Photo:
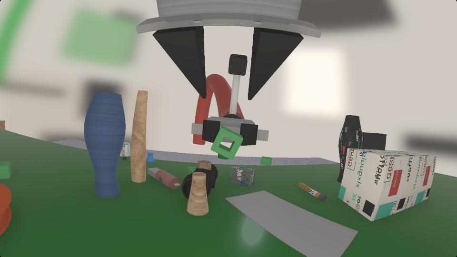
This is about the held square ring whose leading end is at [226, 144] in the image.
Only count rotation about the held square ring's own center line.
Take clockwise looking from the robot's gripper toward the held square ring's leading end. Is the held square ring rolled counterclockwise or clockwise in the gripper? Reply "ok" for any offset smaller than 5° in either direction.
Counterclockwise
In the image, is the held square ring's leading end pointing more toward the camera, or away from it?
Toward
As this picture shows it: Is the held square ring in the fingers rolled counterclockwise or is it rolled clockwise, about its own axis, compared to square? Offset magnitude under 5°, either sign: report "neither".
Clockwise
